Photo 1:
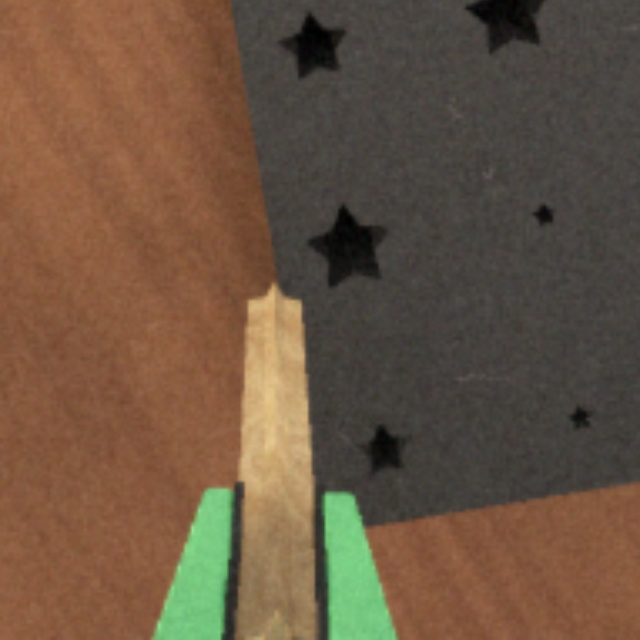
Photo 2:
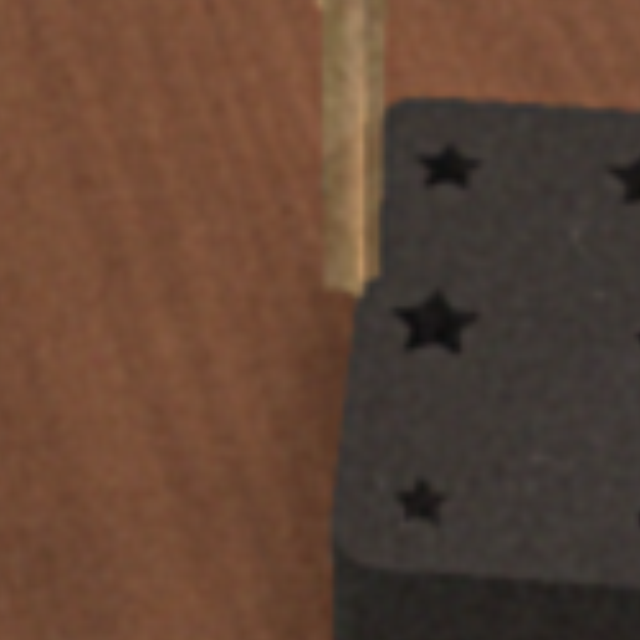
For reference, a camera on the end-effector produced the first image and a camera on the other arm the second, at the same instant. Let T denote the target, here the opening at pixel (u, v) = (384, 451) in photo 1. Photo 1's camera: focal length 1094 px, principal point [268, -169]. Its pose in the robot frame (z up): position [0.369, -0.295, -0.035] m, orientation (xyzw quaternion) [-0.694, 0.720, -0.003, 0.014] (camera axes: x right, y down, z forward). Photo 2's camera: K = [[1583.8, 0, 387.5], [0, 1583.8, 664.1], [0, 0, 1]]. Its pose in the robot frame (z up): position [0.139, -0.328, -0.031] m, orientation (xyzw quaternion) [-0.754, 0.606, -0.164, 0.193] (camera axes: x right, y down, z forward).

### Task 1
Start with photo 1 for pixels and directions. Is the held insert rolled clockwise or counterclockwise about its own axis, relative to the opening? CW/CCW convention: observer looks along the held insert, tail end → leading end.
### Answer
Clockwise

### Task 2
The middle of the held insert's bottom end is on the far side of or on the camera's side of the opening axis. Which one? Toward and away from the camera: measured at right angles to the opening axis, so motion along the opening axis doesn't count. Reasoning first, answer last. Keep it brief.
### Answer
Photo 1: leading end at [274, 308], opening at [384, 451]
Photo 2: leading end at [348, 277], opening at [420, 502]
Let g be the gap along the axis, d the offset away from photo 1's camera, and s the offset to the right in photo 1
s ≈ -15.7 mm
In photo 1 it looks -21.3 mm out along the axis: 0.48 g + 0.88 d + 0.07 s = -21.3
In photo 2 it looks 32.2 mm out along the axis: 0.58 g - 0.81 d - 0.09 s = 32.2
Solving: g = 11.9 mm, d = -29.5 mm
So: Camera's side

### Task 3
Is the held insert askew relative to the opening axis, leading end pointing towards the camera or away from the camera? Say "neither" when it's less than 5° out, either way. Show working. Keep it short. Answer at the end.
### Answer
If it were straight, the held insert would be seen about 22° from end-on
It's seen about 23° from end-on
Its tail end leans 23 - 22 = 1° away from the camera, so its leading end points towards the camera
So: neither

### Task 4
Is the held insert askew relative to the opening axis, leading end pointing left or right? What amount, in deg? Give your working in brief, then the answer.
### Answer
Leading end at [274, 308]
50 mm back along its center line: [275, 499]
If it were straight, that would be at [269, 496]
The difference has a component of 6.0 px right
At about 9.07 px/mm, that's 6.0 / 9.07 = 0.7 mm
Its tail end leans asin(0.7 / 50) = 1° that way, so its leading end points left
So: 1° left
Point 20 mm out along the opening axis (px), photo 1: [397, 525]
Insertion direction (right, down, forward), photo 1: [0.02, 0.02, 1.00]
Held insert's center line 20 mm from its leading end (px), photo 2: [349, 175]
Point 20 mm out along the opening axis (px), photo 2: [425, 415]
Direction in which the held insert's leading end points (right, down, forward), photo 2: [-0.03, 0.48, 0.88]
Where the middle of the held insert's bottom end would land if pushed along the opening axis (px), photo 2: [349, 332]
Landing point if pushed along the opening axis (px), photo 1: [275, 279]

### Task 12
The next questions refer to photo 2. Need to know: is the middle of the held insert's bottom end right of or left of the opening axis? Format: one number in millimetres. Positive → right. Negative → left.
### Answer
-11.1

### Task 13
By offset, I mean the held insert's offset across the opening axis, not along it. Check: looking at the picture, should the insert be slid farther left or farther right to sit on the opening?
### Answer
Farther right
